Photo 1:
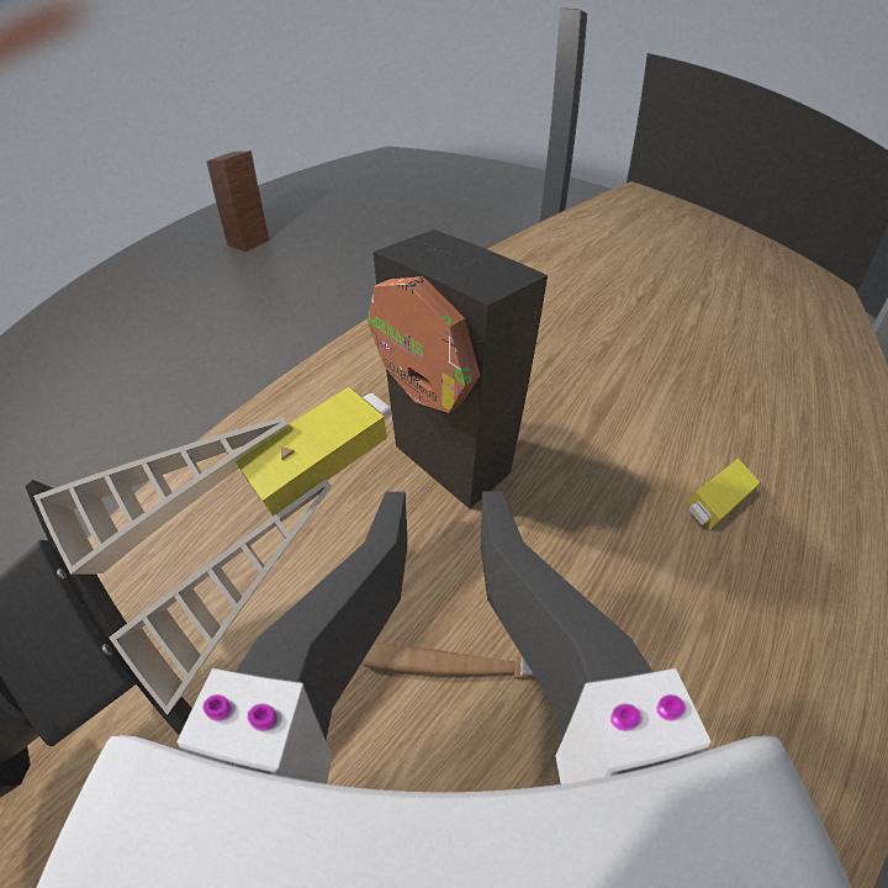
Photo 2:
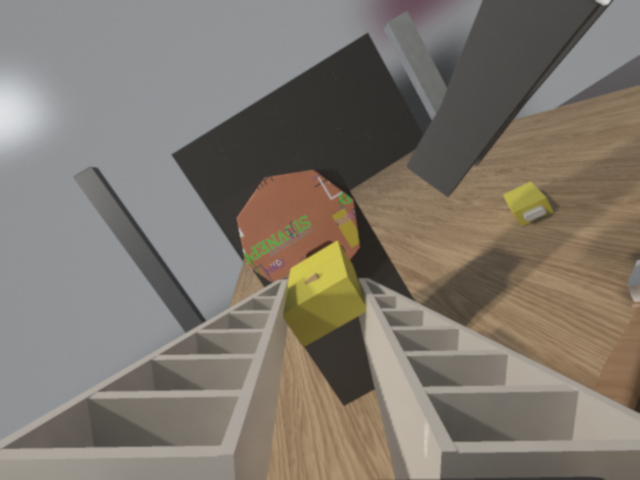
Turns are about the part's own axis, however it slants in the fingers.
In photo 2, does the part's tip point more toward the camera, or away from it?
Away
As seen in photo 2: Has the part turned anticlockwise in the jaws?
Yes
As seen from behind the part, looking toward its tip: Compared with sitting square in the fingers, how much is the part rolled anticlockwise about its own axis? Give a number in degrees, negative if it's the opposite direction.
31
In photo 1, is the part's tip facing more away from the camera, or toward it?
Away
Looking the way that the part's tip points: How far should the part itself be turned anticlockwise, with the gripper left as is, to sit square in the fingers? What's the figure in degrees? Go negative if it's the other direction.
-31
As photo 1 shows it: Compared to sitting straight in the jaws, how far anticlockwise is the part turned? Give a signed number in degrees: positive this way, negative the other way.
31
